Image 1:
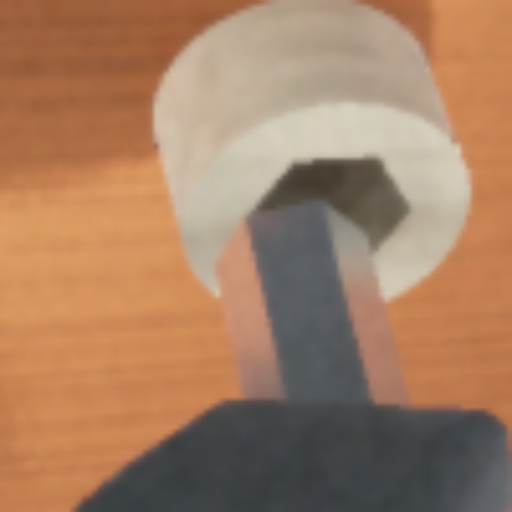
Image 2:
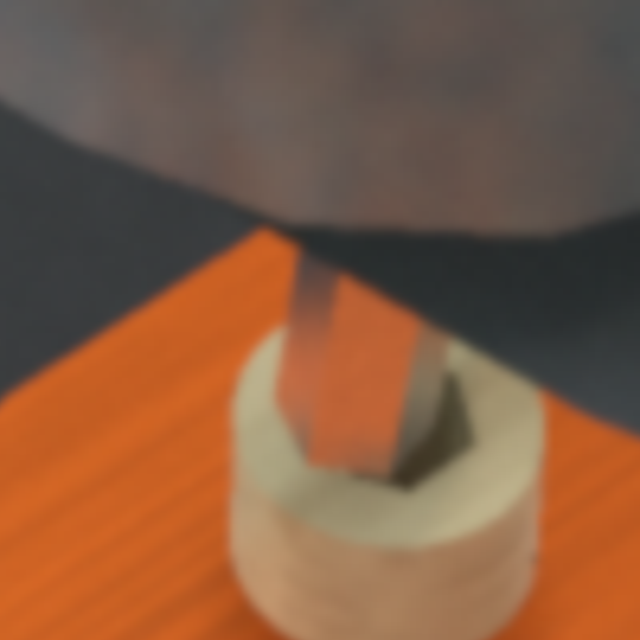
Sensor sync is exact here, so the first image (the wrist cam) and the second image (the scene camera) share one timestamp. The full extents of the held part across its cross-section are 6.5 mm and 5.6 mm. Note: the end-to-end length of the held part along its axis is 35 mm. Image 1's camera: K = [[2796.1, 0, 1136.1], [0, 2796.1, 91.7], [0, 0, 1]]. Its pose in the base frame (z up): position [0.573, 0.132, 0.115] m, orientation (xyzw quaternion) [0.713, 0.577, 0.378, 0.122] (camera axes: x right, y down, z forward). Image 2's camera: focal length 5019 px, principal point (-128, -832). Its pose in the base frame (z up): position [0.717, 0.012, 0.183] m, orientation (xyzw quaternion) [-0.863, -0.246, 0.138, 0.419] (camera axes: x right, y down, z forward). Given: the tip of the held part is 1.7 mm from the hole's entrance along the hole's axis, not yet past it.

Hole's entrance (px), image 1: (329, 214)
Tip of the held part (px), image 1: (289, 243)
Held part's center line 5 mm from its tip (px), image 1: (310, 329)
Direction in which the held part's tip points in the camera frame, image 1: [-0.36, -0.70, 0.62]
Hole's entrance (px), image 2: (389, 418)
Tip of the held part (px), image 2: (352, 417)
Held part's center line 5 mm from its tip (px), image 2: (365, 346)
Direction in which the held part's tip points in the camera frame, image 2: [-0.04, 0.73, 0.68]
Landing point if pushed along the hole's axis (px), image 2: (351, 445)
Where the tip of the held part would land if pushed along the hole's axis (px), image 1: (281, 217)
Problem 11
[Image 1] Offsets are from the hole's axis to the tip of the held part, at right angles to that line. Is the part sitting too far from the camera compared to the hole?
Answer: No
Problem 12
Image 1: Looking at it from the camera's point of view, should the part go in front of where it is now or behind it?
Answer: behind
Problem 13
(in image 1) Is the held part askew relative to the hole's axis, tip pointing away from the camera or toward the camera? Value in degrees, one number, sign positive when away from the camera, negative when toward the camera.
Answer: -6
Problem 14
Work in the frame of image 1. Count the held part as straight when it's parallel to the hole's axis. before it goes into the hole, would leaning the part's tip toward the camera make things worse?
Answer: yes
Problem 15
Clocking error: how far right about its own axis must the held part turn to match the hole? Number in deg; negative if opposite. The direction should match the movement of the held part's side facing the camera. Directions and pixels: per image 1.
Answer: 13
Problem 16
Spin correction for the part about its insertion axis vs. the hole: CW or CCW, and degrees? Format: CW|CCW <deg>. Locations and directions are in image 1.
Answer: CW 13
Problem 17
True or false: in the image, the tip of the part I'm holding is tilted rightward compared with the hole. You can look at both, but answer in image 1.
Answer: True
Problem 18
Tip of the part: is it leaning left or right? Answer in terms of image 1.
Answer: Right.
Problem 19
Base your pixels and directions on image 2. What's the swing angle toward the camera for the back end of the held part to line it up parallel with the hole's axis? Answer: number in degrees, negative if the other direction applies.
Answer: -5
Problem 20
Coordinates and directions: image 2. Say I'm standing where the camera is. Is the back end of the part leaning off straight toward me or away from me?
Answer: Toward
